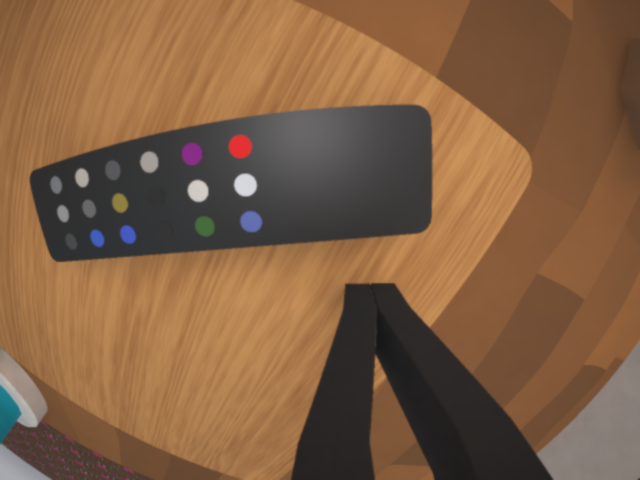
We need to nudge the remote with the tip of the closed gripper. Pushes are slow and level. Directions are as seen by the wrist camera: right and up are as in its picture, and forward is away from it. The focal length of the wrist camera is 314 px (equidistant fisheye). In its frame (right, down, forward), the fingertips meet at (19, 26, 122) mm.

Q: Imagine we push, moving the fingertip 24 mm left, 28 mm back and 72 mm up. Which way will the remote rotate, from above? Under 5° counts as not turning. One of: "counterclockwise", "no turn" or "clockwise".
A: counterclockwise
